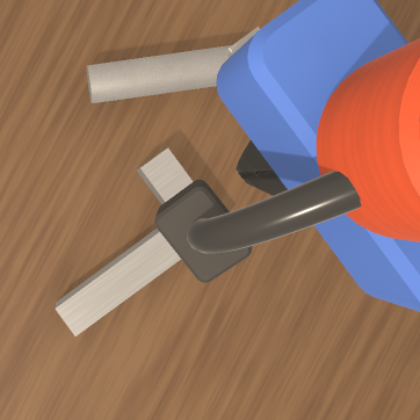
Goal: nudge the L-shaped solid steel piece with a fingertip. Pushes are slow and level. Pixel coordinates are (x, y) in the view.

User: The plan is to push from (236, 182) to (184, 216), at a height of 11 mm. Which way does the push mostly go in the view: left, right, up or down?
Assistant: left

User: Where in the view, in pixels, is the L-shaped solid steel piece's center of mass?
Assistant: (146, 244)

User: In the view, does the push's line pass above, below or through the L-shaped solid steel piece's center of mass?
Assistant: Through it

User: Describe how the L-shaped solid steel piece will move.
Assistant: It slides along with almost no turn.
